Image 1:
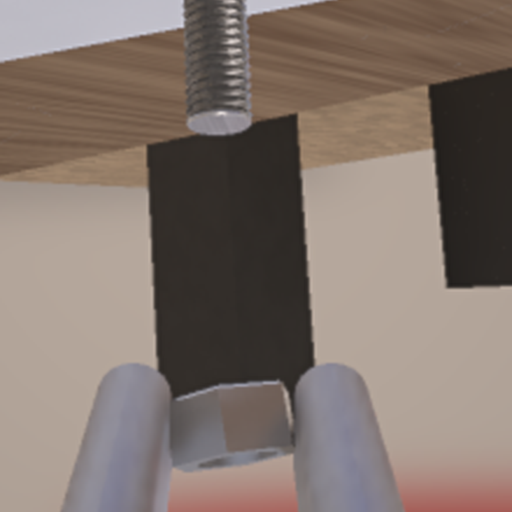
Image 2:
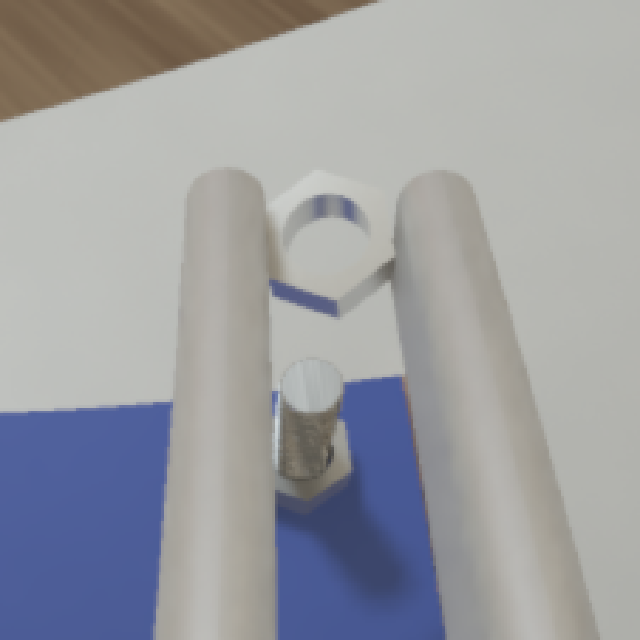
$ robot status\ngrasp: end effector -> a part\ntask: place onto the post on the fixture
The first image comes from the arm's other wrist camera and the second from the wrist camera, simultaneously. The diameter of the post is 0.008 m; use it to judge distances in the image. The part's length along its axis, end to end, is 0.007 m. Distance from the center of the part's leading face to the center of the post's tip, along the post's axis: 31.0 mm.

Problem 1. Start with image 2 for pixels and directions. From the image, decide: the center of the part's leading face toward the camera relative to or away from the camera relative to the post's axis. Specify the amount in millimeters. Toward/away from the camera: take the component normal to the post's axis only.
away, 2.5 mm
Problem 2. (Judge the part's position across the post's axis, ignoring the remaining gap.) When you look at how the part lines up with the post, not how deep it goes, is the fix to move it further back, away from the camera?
No
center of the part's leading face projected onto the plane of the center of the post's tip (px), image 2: (313, 367)
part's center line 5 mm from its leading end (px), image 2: (327, 239)
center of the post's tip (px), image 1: (219, 125)
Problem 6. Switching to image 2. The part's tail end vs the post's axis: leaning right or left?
left
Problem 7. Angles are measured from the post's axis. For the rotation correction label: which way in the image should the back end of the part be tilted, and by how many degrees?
Right, 6°
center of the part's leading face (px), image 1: (227, 396)
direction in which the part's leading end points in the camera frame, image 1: [-0.15, -0.90, 0.41]
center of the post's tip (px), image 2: (311, 385)
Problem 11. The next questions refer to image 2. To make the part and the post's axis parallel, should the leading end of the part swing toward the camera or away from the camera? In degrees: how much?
toward, 8°
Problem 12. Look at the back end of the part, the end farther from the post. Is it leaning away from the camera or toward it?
Toward it
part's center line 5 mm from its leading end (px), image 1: (234, 442)
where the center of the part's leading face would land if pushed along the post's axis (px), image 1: (218, 132)
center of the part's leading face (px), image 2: (329, 255)
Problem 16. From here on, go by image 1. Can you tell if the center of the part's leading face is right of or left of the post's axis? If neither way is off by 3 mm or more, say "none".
none
